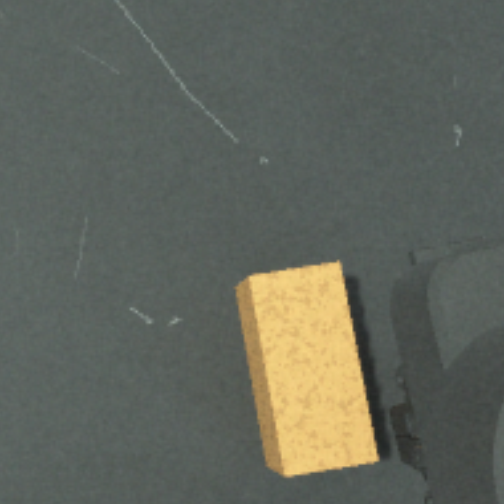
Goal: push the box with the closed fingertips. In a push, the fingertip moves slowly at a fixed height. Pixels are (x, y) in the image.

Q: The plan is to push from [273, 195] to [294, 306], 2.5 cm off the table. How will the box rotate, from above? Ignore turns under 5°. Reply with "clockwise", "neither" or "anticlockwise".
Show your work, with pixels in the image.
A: In the image, it goes mostly down.
The center of mass is at [301, 368].
The push's line passes through the center of mass.
Pushing down, through the center of mass, slides it with almost no turn.
Answer: neither
